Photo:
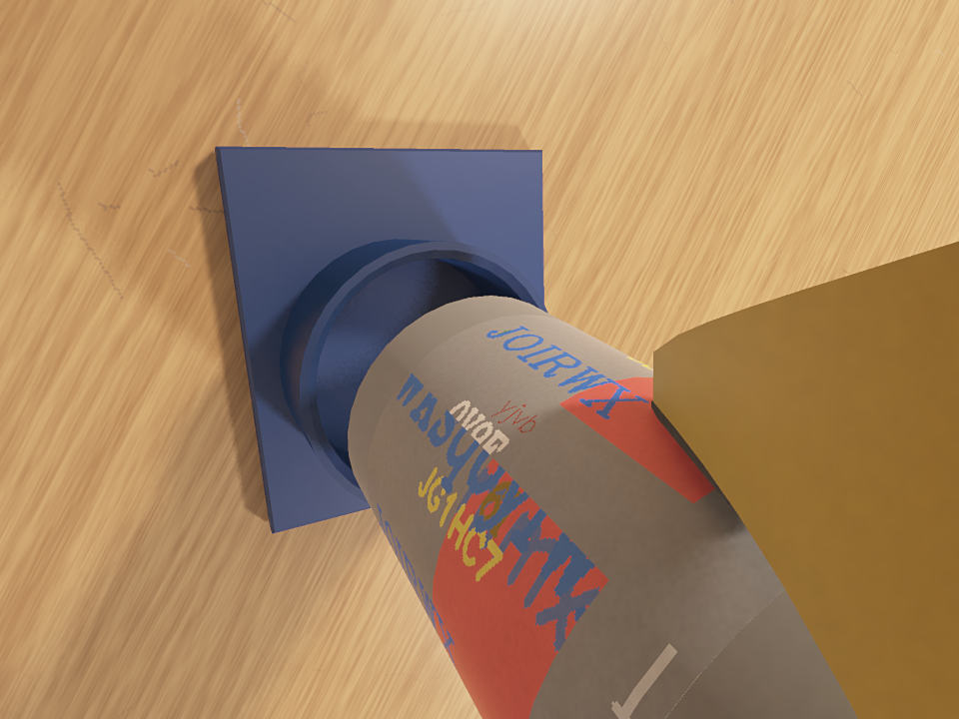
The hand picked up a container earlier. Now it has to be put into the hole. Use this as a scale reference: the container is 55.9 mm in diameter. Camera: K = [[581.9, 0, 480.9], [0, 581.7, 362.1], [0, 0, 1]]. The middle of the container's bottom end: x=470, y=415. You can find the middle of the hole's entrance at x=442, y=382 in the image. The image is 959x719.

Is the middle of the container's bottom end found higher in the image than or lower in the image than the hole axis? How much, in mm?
4 mm lower
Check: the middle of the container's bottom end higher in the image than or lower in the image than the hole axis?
Lower
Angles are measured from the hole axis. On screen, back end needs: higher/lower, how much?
Higher, 9.3°
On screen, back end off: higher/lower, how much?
Lower, 9.3°
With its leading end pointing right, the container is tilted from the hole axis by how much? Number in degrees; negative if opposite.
-0.4
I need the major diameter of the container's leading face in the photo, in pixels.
235
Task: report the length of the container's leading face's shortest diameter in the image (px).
186
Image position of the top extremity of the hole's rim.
x=440, y=258
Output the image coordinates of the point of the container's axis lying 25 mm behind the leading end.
x=528, y=473
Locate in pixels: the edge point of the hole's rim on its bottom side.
x=444, y=495
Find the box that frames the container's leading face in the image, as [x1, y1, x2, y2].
[355, 302, 566, 516]
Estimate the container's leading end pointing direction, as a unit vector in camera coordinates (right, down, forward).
[-0.45, -0.36, 0.82]
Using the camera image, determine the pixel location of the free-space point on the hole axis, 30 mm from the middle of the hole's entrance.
x=502, y=418
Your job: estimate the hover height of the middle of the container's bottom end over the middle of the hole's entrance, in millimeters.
14
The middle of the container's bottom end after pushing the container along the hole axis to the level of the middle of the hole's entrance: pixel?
x=444, y=399
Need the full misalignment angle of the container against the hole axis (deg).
9.3
